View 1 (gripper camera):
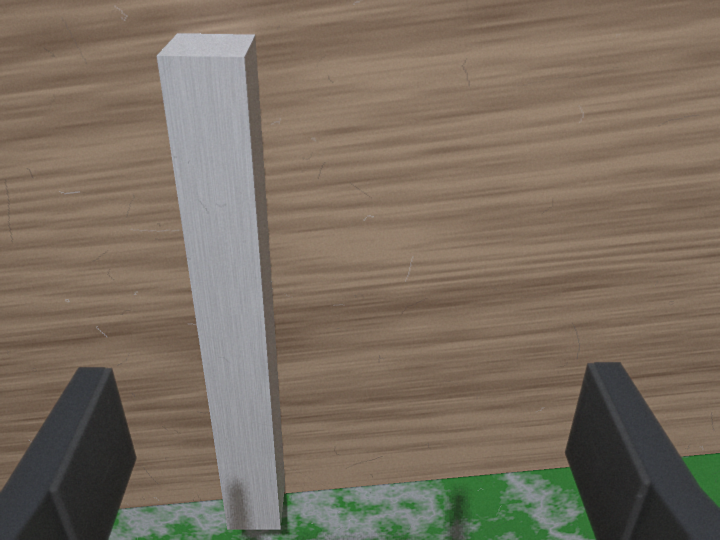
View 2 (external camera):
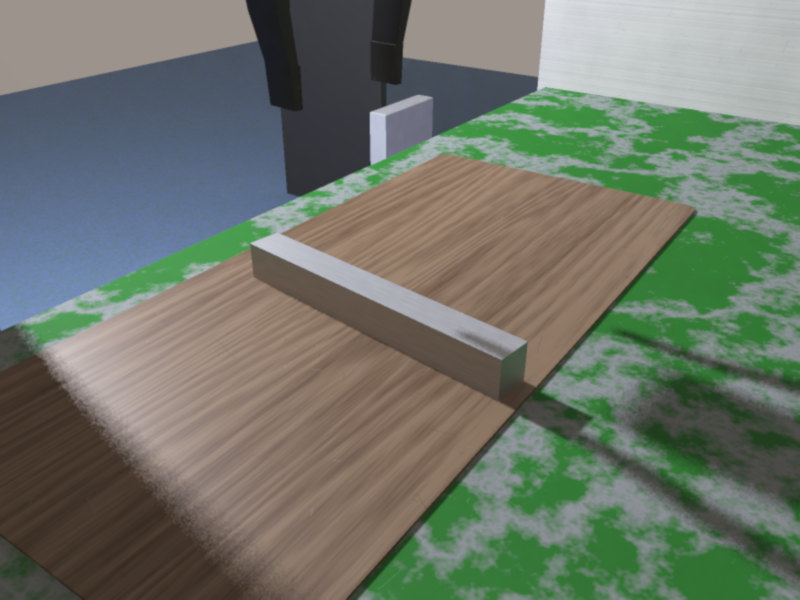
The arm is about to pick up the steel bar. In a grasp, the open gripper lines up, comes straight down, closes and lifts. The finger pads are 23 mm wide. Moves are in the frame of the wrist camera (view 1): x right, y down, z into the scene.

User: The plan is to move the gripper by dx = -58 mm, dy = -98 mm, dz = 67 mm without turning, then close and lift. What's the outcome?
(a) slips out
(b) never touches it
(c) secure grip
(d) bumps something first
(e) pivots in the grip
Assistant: e

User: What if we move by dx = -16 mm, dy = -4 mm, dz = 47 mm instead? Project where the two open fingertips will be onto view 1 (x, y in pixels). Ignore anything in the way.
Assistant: [128, 360] and [453, 357]
